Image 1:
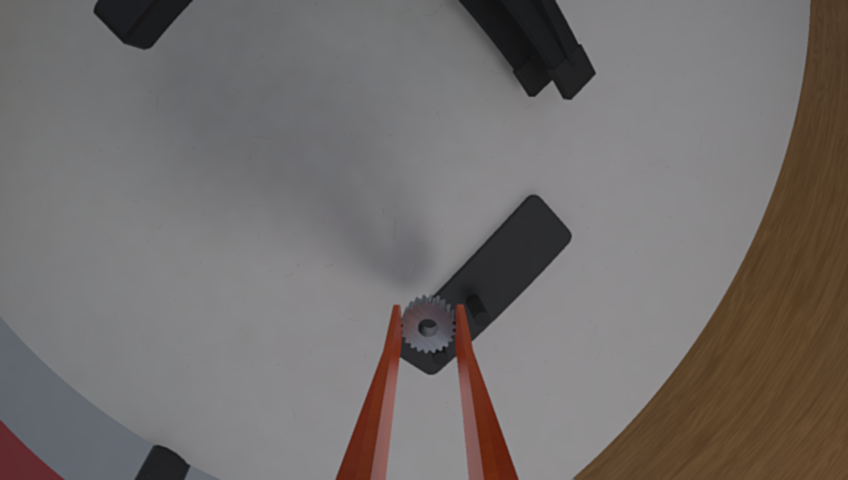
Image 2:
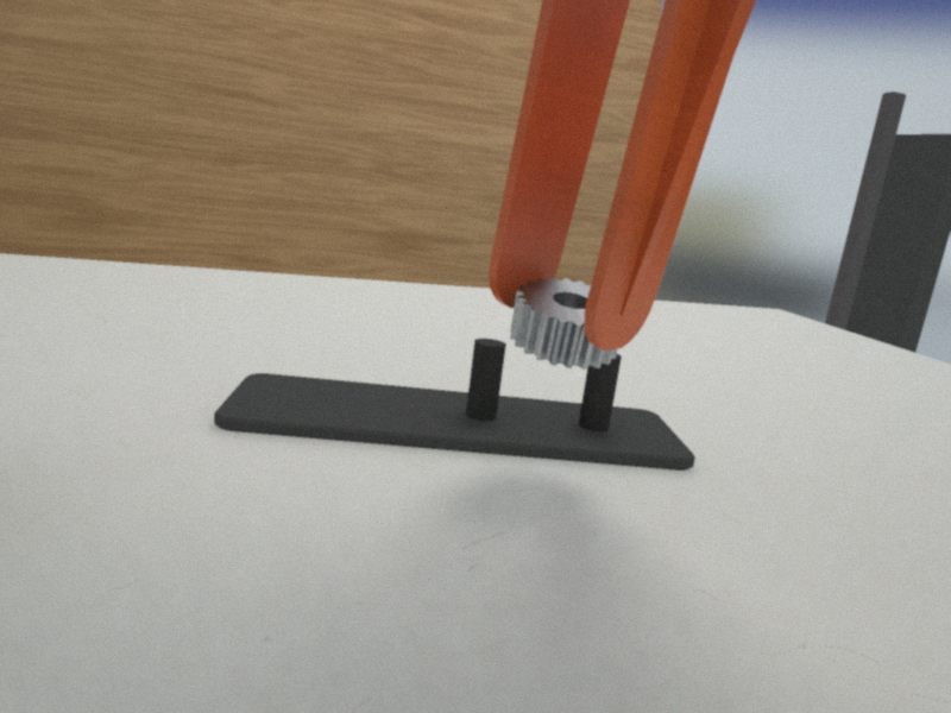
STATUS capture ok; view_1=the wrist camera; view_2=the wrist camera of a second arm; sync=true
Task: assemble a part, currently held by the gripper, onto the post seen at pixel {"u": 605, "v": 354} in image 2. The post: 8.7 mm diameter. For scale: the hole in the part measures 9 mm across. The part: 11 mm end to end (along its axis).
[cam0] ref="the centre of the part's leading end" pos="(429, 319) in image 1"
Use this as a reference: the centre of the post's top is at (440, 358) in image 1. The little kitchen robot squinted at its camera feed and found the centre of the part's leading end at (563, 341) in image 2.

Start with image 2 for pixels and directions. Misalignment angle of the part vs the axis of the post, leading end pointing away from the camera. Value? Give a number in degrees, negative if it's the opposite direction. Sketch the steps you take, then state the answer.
Leading end at (563, 341)
10 mm back along its center line: (571, 303)
If it were straight, that would be at (569, 299)
The difference has a component of 1.7 px toward the camera
At about 0.72 px/mm, that's 1.7 / 0.72 = 2.4 mm
Its tail end leans asin(2.4 / 10) = 14° that way, so its leading end points away from the camera
=> 14
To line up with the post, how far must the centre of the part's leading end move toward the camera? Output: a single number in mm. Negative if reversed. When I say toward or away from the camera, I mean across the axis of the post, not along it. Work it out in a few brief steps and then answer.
Image 2: leading end at (563, 341), post at (605, 354)
Image 1: leading end at (429, 319), post at (440, 358)
Let g be the gap along the axis, d the offset away from image 2's camera, and s the offset to the right in image 2
s ≈ -11.1 mm
In image 2 it looks 1.3 mm out along the axis: 0.97 g + 0.22 d + 0.01 s = 1.3
In image 1 it looks -19.7 mm out along the axis: 0.62 g + 0.73 d + 0.29 s = -19.7
Solving: g = 8.1 mm, d = -29.5 mm
=> -29.5
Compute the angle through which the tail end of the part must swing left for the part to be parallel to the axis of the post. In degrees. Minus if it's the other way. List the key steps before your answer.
Leading end at (563, 341)
10 mm back along its center line: (571, 303)
If it were straight, that would be at (569, 299)
The difference has a component of 2.9 px right
At about 4.38 px/mm, that's 2.9 / 4.38 = 0.7 mm
Its tail end leans asin(0.7 / 10) = 4° that way, so its leading end points left
=> 4
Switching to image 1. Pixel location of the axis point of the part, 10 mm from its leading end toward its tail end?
(427, 327)
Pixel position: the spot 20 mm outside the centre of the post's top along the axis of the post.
(445, 382)
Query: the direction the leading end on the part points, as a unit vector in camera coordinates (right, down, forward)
[0.09, -0.14, 0.99]
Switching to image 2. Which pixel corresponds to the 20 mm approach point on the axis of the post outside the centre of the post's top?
(618, 282)
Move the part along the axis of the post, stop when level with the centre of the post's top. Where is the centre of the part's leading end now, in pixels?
(557, 374)
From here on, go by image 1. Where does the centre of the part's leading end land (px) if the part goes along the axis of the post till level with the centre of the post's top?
(427, 311)
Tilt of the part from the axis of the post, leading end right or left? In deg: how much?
Right, 9°
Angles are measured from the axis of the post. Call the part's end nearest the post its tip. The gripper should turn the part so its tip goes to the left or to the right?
So the tip goes to the left.
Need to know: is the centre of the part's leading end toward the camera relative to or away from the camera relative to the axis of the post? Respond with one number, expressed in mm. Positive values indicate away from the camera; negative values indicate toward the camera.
-31.7
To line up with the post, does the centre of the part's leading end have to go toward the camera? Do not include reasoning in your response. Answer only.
No
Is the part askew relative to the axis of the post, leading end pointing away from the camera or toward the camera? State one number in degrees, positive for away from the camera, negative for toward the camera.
11
